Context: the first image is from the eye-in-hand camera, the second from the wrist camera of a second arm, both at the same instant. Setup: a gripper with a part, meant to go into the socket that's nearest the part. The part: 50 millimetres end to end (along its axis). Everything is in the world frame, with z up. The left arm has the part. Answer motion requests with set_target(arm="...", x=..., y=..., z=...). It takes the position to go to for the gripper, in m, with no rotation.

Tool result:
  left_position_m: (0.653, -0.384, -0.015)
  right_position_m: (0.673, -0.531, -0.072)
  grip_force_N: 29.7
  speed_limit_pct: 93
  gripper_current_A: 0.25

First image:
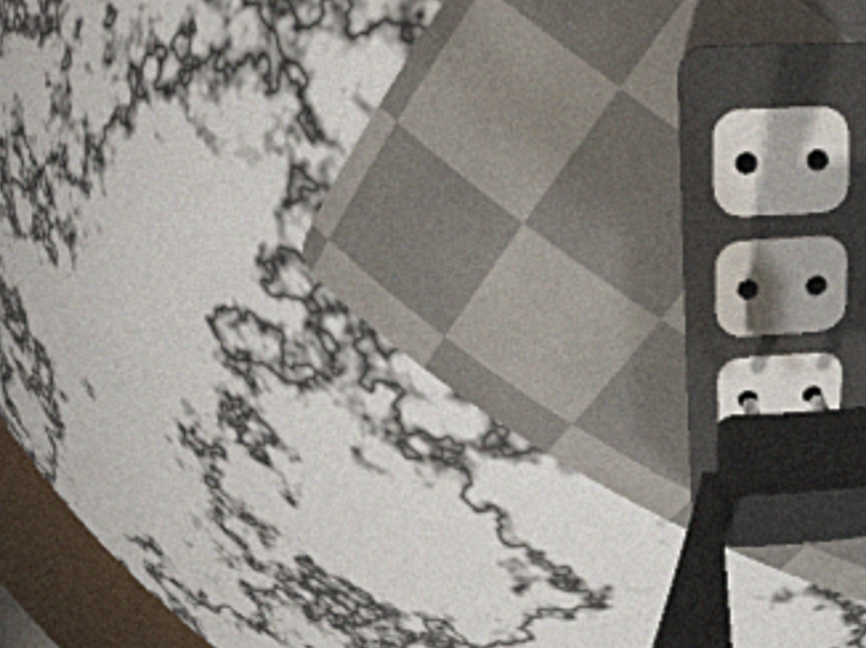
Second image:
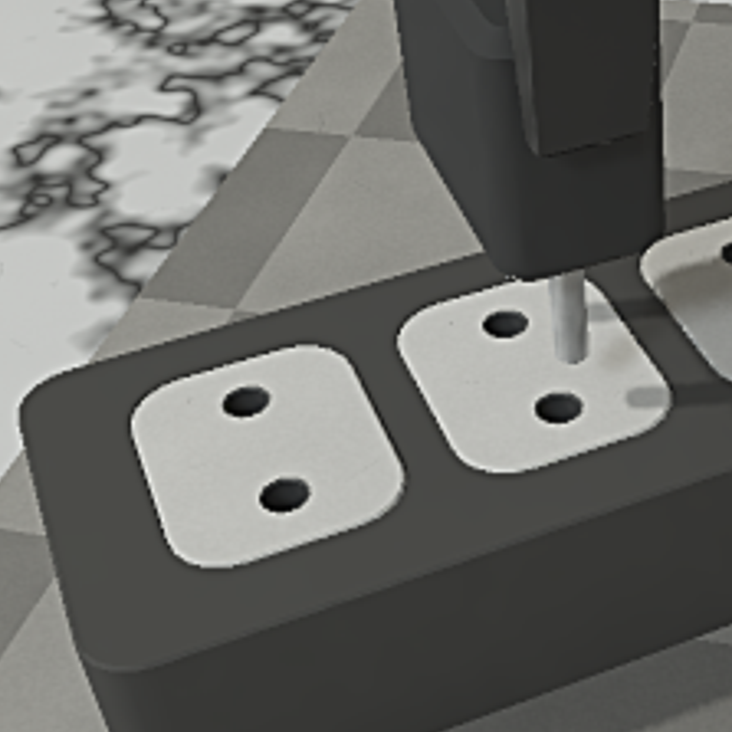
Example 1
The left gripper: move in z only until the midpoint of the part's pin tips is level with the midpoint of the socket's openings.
set_target(arm="left", x=0.653, y=-0.384, z=-0.023)
